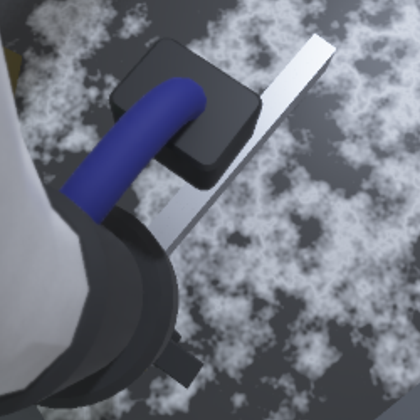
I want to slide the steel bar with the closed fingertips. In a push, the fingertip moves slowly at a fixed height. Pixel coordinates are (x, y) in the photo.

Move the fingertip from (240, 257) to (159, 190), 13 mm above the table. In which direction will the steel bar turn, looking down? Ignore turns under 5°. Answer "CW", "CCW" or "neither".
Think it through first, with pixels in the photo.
In the photo, it goes mostly left.
The center of mass is at (234, 153).
The push's line passes below the center of mass.
Pushing left, below the center of mass, turns it clockwise.
Answer: CW
